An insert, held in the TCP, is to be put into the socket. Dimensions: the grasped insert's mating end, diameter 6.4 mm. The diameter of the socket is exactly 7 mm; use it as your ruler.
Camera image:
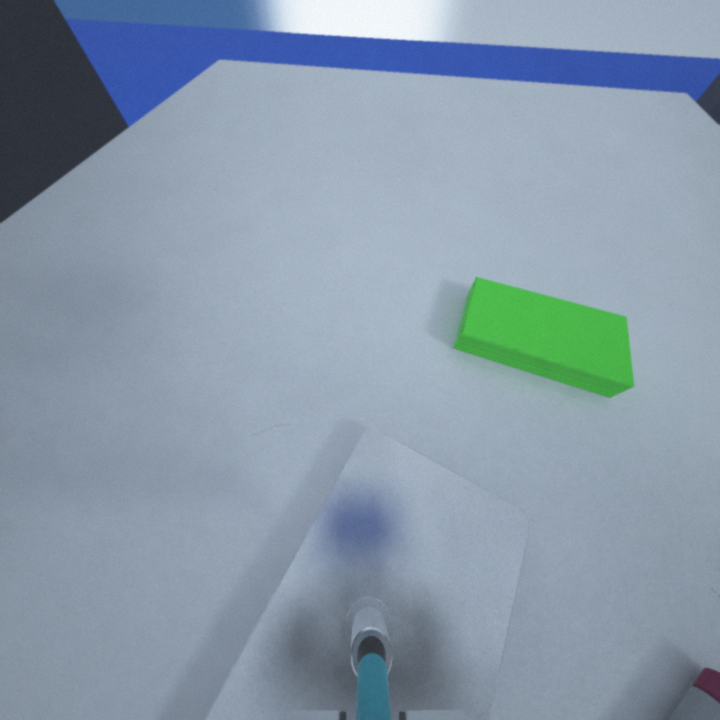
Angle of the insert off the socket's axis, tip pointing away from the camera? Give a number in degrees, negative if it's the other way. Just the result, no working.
-14
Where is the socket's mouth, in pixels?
(371, 655)
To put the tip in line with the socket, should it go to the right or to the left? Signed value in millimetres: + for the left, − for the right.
-0.1
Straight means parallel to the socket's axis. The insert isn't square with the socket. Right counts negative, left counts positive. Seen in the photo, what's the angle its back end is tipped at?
3°
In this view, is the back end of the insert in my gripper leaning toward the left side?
Yes
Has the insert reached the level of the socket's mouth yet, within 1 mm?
no
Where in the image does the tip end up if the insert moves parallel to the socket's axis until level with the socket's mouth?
(371, 655)
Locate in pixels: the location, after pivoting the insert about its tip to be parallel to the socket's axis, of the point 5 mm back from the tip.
(373, 684)
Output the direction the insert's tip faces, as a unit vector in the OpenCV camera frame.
[0.03, 0.27, 0.96]
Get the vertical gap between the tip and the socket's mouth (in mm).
8.2
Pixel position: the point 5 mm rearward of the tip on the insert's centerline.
(372, 692)
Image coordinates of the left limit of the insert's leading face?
(357, 673)
